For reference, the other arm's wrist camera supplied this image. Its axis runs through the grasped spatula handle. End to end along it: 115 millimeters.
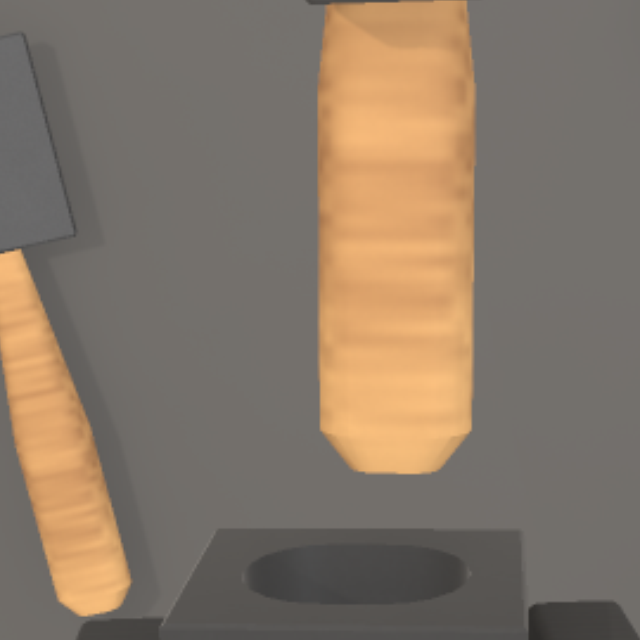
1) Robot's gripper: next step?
Tilt the grasped spatula handle's back end 4° toward the viewer, pivoting on its leading end. Move the grasped spatula handle 4 mm to the left and 10 mm toward the viewer. Then push it straight in.
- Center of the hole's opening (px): (356, 572)
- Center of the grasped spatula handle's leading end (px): (395, 467)
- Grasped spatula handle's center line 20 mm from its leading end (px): (395, 269)
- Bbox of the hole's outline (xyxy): [242, 544, 469, 604]
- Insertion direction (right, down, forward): [0.02, 0.97, 0.22]
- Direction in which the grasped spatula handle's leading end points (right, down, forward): [0.00, 0.99, 0.16]
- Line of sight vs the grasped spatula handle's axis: 77°
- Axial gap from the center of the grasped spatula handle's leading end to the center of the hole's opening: 8 mm
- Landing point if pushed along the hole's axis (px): (396, 537)
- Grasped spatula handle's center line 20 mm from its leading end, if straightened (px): (391, 271)
